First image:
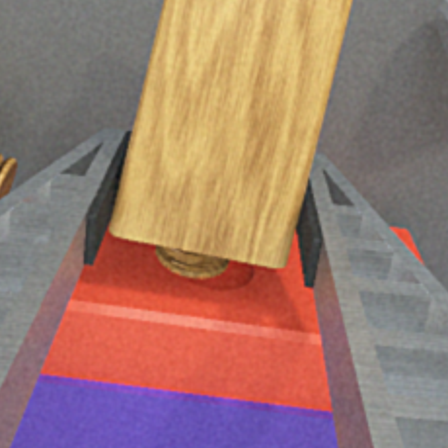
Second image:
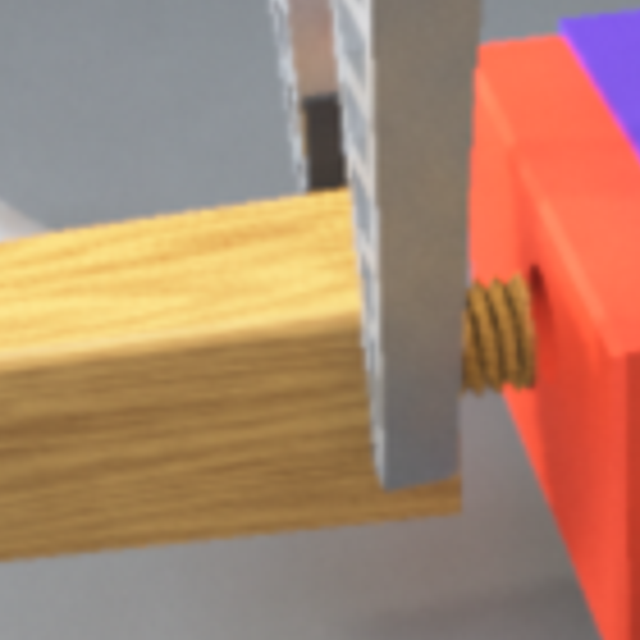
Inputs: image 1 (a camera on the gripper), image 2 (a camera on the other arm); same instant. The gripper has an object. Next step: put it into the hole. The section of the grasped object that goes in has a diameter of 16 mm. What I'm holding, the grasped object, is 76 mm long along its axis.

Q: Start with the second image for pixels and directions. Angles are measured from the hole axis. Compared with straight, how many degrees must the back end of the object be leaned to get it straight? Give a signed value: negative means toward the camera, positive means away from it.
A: -2.5°
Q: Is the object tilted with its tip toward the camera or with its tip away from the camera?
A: It's tilted 2.5° with its tip toward the camera.
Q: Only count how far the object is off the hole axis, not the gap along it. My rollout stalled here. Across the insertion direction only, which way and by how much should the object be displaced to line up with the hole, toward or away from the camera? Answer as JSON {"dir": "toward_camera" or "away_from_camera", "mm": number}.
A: {"dir": "away_from_camera", "mm": 6.1}
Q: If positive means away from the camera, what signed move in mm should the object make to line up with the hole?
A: +6.1 mm
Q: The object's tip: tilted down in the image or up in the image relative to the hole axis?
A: Down
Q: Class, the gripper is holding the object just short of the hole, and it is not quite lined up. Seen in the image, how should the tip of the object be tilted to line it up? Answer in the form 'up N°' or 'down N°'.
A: up 1.8°
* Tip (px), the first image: (191, 256)
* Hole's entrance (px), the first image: (216, 265)
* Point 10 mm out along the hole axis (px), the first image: (224, 224)
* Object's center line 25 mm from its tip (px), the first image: (218, 146)
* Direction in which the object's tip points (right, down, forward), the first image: [-0.24, 0.93, 0.26]
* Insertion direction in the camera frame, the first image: [-0.19, 0.95, 0.27]
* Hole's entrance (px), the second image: (542, 324)
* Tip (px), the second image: (527, 330)
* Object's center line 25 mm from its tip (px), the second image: (334, 355)
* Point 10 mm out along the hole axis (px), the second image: (469, 335)
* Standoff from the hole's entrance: 3.2 mm
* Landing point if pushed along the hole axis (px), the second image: (551, 327)
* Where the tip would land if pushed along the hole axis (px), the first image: (189, 270)
